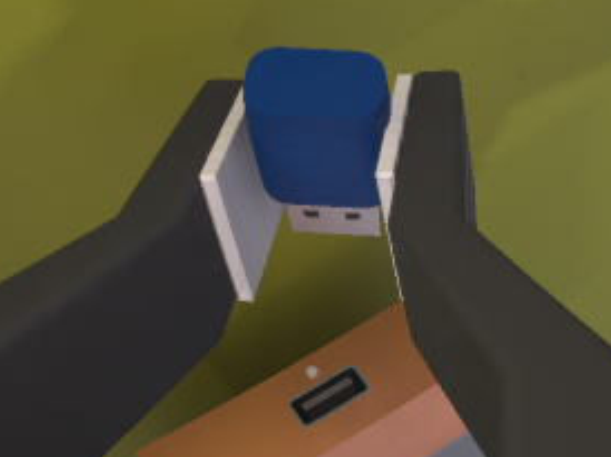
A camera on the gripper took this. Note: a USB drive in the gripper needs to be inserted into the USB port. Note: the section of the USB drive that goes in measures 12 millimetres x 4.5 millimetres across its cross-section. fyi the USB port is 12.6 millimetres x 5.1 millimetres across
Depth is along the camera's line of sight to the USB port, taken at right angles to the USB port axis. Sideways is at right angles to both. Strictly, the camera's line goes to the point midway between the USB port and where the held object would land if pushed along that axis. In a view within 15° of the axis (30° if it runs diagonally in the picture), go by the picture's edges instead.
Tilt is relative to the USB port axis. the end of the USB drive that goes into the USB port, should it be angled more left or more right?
right
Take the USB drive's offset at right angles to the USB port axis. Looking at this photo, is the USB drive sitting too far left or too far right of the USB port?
It's sitting too far right.
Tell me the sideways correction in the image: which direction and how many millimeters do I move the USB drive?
Left, 10.6 mm
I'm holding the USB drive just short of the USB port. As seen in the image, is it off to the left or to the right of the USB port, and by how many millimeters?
To the right, 10.6 mm
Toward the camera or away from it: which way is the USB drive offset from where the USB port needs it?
Away
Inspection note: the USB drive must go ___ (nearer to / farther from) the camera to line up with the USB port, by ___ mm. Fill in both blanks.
Nearer to, 5.3 mm
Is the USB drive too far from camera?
Yes
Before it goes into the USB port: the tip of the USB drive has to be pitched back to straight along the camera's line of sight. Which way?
Toward the lens
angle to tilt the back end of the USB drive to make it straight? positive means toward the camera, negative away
-4°
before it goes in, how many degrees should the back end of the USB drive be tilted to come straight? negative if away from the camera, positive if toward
-4°
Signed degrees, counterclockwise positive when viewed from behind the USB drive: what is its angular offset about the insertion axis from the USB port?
-36
